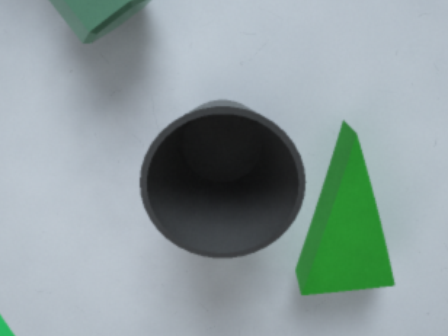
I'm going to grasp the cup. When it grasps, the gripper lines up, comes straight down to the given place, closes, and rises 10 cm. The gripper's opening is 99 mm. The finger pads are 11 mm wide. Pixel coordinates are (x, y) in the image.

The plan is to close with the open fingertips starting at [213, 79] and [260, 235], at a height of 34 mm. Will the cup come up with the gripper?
Yes.
